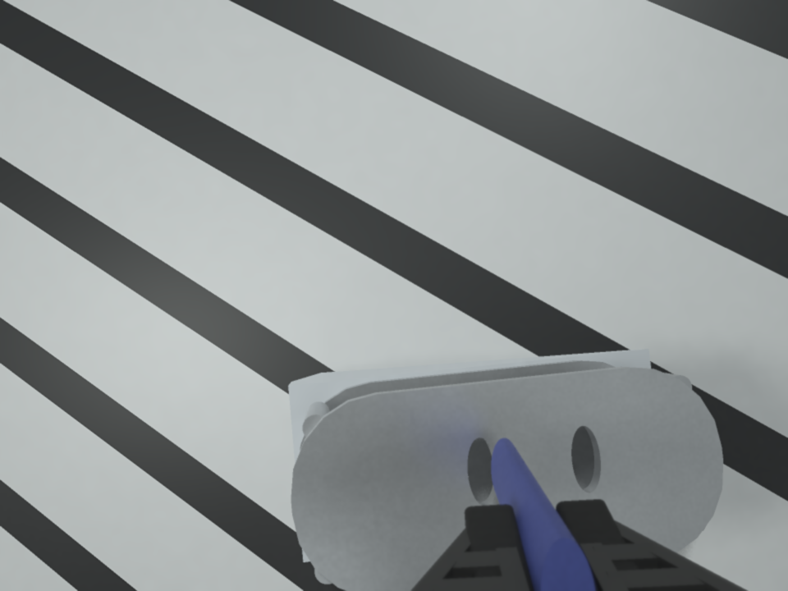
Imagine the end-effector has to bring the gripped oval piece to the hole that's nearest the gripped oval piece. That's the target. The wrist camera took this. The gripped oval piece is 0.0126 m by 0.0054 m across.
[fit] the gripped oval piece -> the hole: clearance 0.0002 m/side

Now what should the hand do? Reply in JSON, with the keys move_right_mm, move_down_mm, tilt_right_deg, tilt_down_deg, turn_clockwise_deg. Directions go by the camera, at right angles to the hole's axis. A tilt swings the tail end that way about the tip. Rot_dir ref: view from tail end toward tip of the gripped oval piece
{"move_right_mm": -2.7, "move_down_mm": 1.4, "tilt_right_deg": 9, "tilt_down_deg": -1, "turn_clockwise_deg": -1}
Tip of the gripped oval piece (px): [506, 472]
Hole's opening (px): [482, 471]
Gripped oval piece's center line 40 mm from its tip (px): [552, 567]
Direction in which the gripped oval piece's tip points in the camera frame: [0.06, 0.03, 1.00]
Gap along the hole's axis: 6.9 mm
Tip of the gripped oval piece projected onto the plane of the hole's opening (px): [496, 463]
